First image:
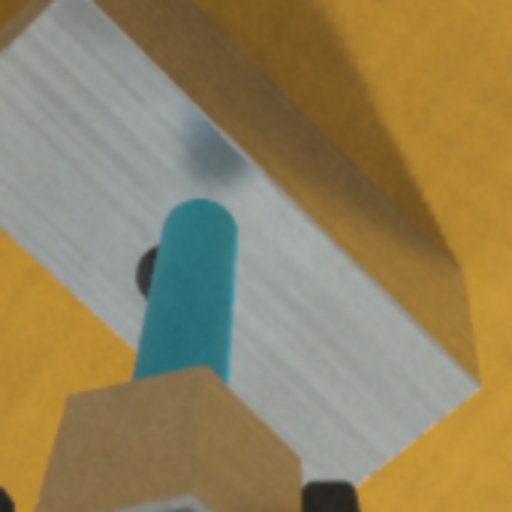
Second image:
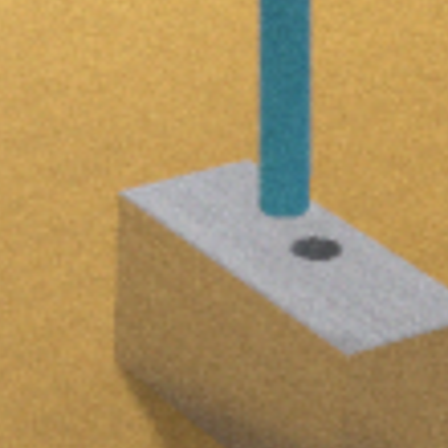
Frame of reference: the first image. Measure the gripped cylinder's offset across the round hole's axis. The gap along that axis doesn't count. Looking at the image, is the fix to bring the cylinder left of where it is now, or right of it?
The fix is to bring it left.
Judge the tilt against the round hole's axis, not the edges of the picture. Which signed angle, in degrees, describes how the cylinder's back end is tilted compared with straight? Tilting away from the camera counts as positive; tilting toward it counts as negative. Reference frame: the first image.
-5°
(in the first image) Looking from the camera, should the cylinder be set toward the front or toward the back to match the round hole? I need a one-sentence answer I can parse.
It should be set toward the back.
